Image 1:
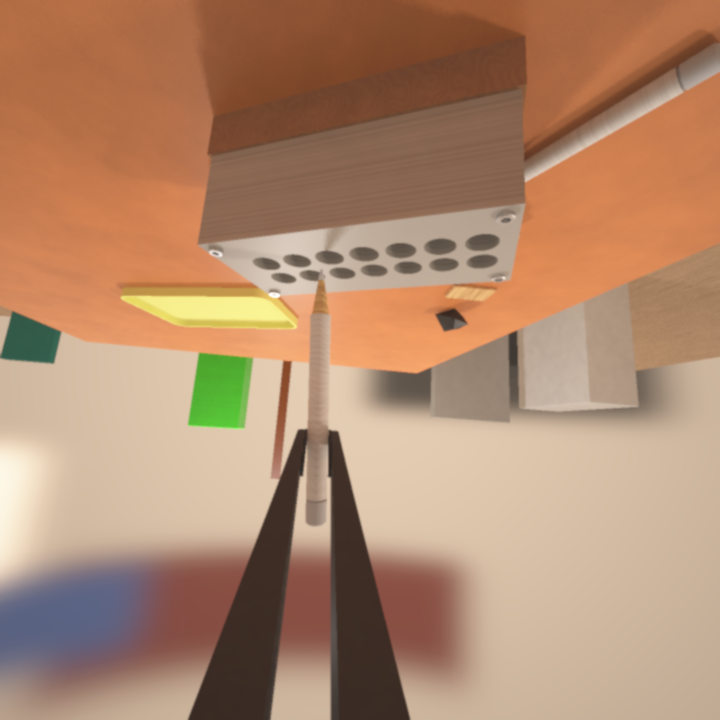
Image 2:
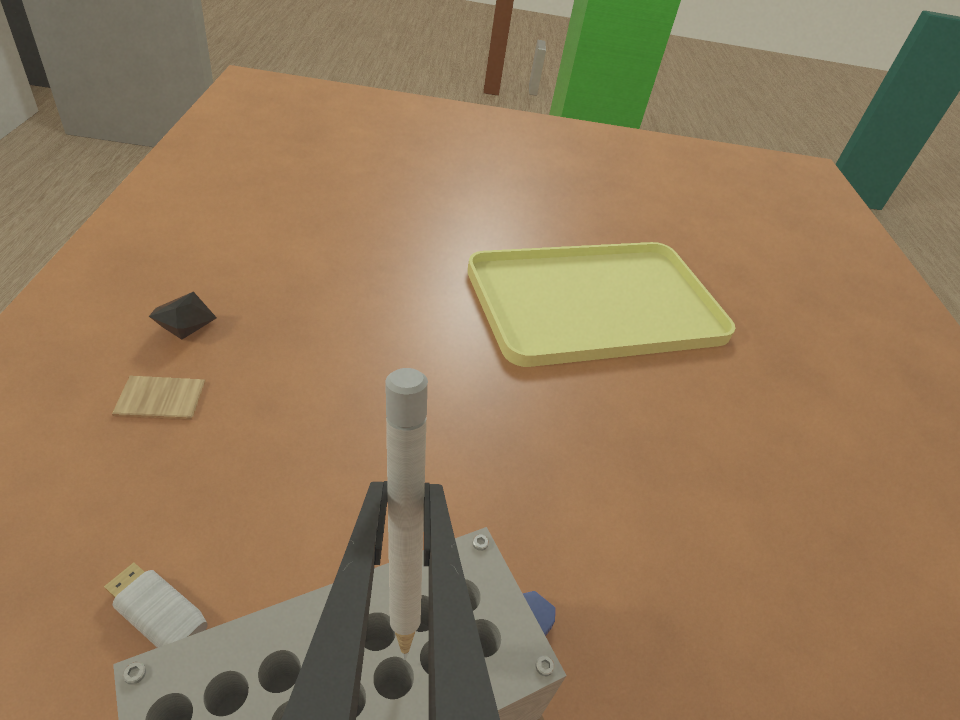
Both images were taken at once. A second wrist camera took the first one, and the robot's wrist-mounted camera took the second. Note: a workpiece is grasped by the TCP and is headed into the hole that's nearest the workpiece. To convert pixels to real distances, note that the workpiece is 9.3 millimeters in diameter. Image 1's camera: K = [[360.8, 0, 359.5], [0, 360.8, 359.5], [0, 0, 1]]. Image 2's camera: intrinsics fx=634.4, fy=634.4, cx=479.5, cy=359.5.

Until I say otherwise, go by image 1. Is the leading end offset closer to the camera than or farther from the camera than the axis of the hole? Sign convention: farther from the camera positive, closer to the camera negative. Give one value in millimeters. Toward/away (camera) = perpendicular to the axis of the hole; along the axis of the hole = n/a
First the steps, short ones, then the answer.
Image 1: leading end at [321, 269], hole at [329, 257]
Image 2: leading end at [405, 658], hole at [393, 677]
Let g be the gap along the axis, d the offset away from image 1's camera, and s the offset to the right in image 1
s ≈ -3.1 mm
In image 1 it looks 5.2 mm out along the axis: 0.89 g + 0.45 d = 5.2
In image 2 it looks 5.7 mm out along the axis: 0.33 g + 0.94 d - 0.04 s = 5.7
Solving: g = 3.5 mm, d = 4.7 mm
Final answer: 4.7
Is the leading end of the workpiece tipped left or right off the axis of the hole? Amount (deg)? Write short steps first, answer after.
Leading end at [321, 269]
50 mm back along its center line: [319, 379]
If it were straight, that would be at [311, 377]
The difference has a component of 7.3 px right
At about 2.29 px/mm, that's 7.3 / 2.29 = 3.2 mm
Its back end leans asin(3.2 / 50) = 4° that way, so its leading end points left
Final answer: 4 deg left
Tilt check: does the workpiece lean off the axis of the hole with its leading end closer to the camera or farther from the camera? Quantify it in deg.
9 deg closer
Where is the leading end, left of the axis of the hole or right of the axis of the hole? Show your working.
Leading end at [321, 269], hole at [329, 257]
Gap along the axis ≈ 3.5 mm
Pushed straight in, it lands at [322, 261]
Its miss has a component of 6.9 px left
Scale that way ≈ 2.23 px/mm
Offset = 6.9 / 2.23 = 3.1 mm
Final answer: Left
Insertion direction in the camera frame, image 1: [0.06, -0.98, 0.20]
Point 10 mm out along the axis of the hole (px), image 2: [395, 665]
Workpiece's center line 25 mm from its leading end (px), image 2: [405, 613]
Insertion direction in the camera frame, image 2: [-0.14, 0.71, 0.69]
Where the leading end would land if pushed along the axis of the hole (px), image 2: [404, 662]
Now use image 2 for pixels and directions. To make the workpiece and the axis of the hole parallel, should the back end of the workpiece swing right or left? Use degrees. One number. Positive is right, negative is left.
4
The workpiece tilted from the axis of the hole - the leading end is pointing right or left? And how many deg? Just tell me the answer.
4 deg right
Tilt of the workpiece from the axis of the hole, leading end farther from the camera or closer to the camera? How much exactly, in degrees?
9 deg closer
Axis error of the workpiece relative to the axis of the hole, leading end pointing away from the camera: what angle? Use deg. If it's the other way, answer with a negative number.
-9
